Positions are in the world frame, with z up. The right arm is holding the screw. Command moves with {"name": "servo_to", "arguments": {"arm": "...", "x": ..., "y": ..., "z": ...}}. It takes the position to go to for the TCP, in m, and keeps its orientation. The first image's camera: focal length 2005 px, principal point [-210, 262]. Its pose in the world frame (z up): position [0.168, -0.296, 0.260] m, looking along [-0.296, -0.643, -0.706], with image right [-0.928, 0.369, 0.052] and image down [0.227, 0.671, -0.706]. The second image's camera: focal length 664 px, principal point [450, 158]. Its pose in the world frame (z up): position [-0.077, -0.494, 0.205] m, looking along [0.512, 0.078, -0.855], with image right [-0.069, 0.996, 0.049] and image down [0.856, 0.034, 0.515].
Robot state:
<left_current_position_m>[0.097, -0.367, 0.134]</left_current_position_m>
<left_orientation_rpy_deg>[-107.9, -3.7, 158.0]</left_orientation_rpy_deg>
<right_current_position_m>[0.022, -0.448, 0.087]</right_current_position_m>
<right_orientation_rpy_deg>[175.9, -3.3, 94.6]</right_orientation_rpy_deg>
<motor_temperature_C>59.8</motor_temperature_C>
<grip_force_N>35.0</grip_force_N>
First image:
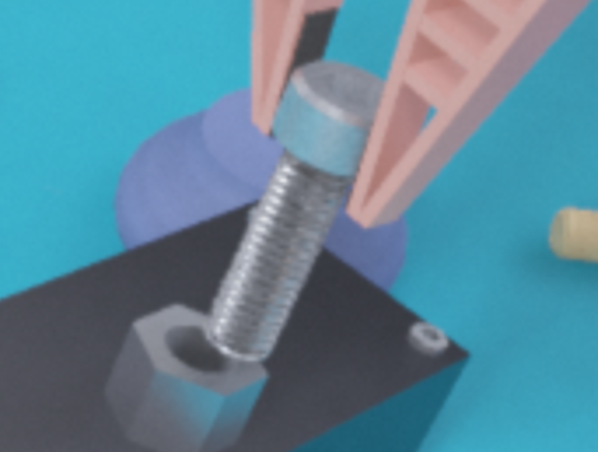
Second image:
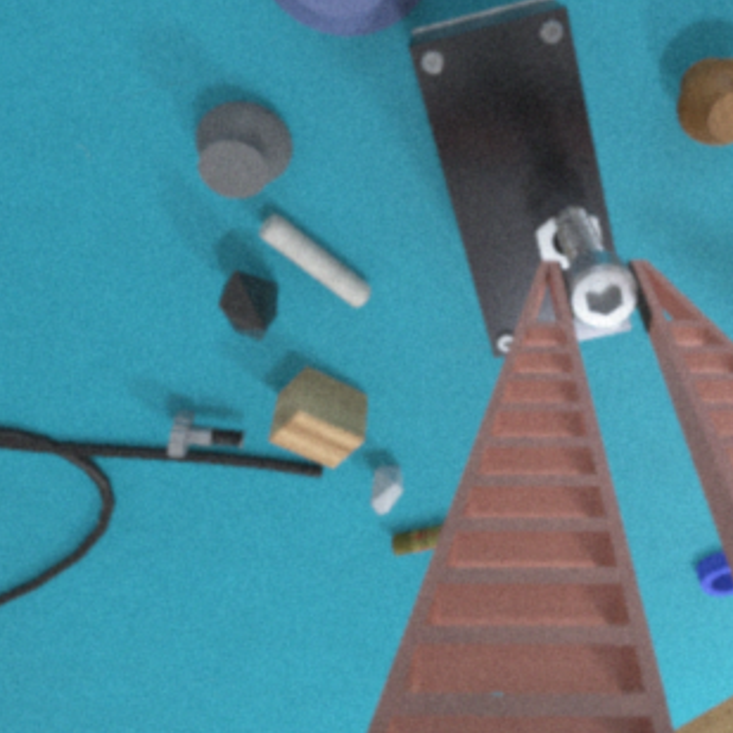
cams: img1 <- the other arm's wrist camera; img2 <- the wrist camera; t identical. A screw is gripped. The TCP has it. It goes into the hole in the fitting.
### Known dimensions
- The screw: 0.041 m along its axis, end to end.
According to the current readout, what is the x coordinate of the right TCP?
0.022
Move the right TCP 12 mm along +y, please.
{"name": "servo_to", "arguments": {"arm": "right", "x": 0.022, "y": -0.436, "z": 0.087}}
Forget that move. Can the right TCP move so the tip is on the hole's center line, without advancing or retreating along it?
{"name": "servo_to", "arguments": {"arm": "right", "x": 0.028, "y": -0.448, "z": 0.088}}
